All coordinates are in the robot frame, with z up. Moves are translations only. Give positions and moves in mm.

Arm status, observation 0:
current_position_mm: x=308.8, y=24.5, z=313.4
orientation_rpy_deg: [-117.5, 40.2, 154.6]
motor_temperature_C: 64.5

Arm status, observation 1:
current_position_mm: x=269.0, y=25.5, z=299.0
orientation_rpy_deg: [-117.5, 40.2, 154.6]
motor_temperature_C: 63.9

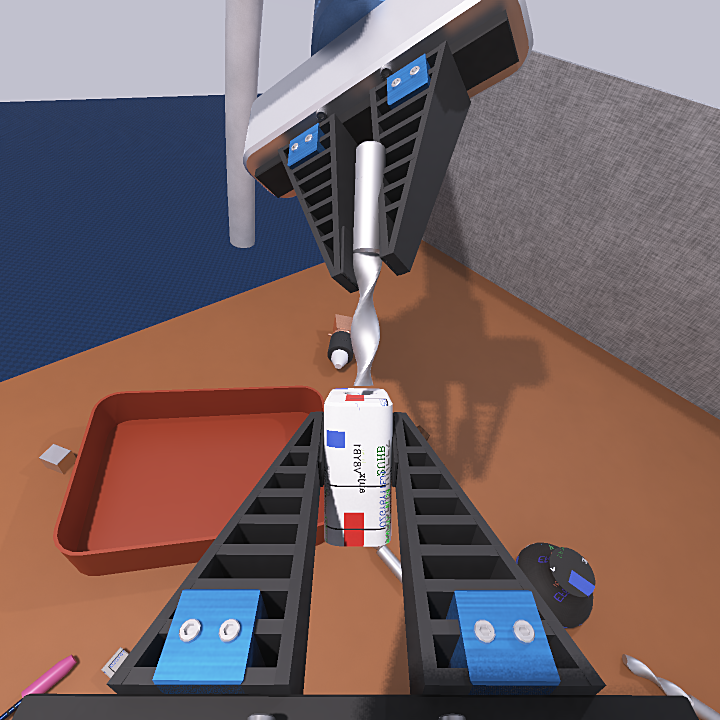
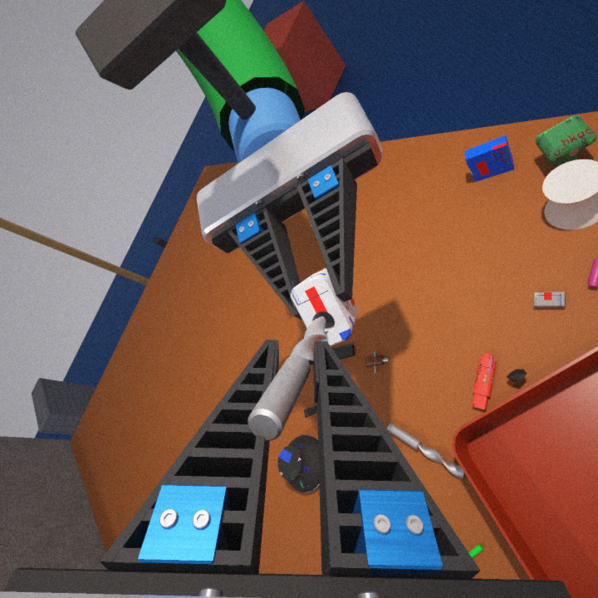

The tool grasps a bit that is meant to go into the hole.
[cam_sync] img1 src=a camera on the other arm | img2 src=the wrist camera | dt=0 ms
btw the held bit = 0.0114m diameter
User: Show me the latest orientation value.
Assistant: [-117.5, 40.2, 154.6]
